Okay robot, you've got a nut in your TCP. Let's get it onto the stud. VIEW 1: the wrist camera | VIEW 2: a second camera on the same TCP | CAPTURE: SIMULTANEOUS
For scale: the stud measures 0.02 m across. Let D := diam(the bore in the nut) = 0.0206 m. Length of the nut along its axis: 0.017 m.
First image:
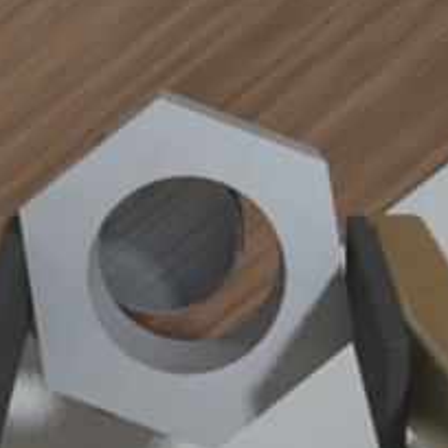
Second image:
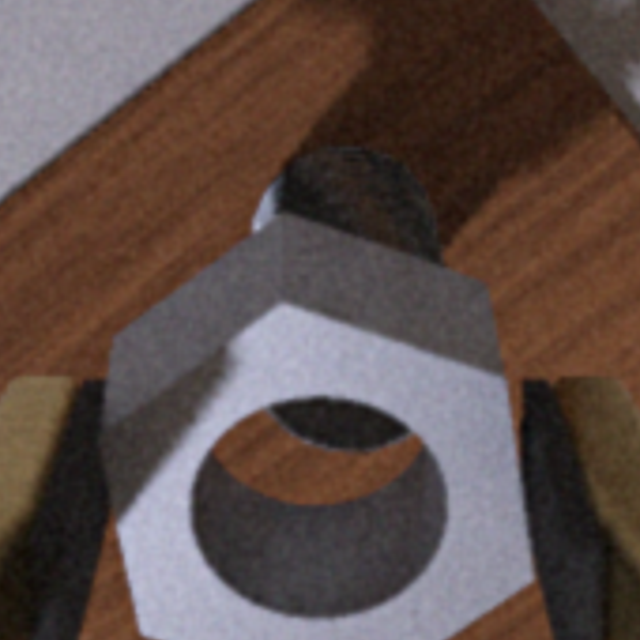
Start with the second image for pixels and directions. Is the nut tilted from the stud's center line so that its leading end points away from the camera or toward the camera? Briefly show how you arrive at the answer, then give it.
If it were straight, the nut would be seen about 22° from end-on
It's seen about 30° from end-on
Its rear end leans 30 - 22 = 8° away from the camera, so its leading end points toward the camera
So: toward

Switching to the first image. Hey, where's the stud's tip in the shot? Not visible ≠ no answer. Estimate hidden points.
[161, 237]

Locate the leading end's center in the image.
[188, 250]

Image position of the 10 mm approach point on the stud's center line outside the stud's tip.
[159, 262]

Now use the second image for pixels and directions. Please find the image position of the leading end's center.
[316, 402]

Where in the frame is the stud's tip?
[352, 356]

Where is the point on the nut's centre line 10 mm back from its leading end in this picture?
[317, 463]

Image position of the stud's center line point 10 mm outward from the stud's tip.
[354, 398]

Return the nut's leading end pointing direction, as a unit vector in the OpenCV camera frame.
[-0.01, -0.36, 0.93]

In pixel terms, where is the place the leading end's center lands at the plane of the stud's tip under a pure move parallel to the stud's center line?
[316, 366]

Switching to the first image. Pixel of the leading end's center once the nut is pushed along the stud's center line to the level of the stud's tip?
[188, 230]
